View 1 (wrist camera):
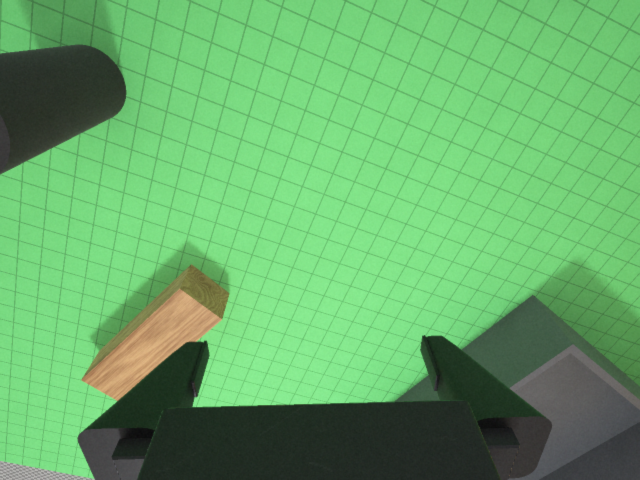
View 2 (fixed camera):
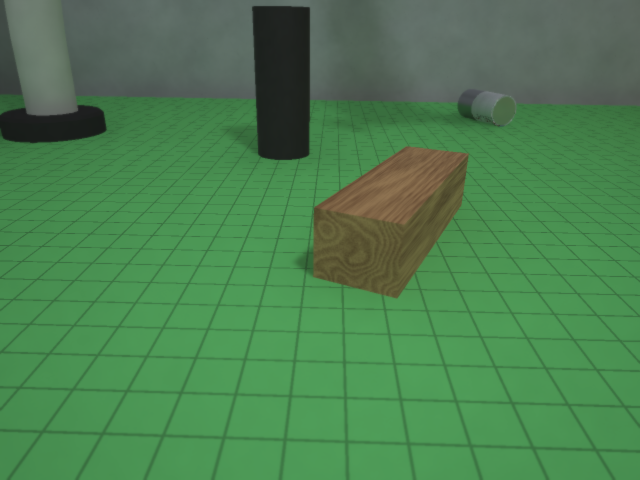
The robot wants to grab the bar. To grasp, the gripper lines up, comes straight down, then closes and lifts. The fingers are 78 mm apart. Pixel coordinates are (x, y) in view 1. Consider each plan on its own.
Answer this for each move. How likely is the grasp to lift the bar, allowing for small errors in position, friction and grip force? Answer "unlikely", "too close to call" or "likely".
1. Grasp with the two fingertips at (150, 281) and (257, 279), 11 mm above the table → unlikely
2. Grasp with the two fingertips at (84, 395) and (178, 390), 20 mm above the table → unlikely
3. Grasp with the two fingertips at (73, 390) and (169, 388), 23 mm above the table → unlikely
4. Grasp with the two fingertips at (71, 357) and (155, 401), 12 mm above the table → unlikely
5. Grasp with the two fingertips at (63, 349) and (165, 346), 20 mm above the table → unlikely
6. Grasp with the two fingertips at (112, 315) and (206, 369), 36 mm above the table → unlikely
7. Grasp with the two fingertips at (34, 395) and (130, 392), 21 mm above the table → unlikely
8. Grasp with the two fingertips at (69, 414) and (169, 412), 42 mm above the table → unlikely
